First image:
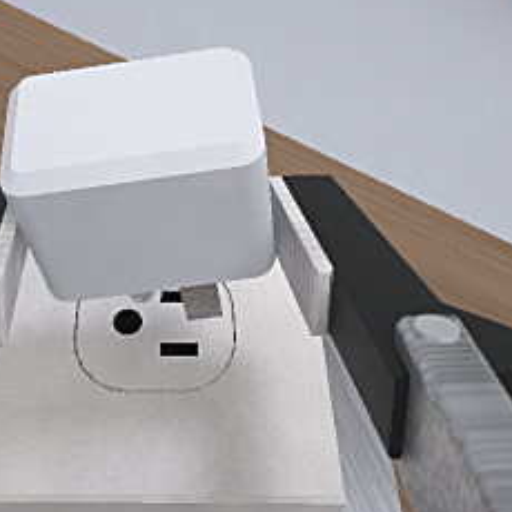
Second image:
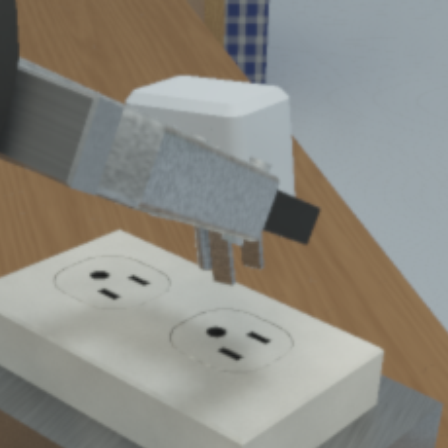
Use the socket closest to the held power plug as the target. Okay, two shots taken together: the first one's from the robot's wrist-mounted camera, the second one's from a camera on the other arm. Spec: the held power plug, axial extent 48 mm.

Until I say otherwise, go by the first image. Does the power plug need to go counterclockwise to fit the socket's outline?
No
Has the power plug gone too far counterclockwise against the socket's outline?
Yes
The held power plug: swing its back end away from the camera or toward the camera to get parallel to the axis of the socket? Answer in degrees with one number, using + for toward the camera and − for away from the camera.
0
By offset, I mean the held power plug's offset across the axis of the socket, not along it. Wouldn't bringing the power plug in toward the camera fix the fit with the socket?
No
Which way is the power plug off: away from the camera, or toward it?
toward
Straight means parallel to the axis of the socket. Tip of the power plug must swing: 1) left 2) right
1
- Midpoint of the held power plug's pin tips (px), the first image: [174, 288]
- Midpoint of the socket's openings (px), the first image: [155, 321]
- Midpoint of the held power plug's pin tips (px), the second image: [224, 271]
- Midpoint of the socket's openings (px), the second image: [231, 339]
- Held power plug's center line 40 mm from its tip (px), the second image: [209, 121]
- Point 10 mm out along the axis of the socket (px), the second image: [232, 309]
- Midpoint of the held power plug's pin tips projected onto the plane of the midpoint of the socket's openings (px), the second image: [222, 355]
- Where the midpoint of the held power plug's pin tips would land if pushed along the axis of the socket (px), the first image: [173, 359]
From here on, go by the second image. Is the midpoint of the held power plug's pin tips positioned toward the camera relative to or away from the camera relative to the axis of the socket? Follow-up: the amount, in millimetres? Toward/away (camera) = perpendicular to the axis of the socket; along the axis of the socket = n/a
Toward, 9 mm
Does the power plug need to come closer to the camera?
No.
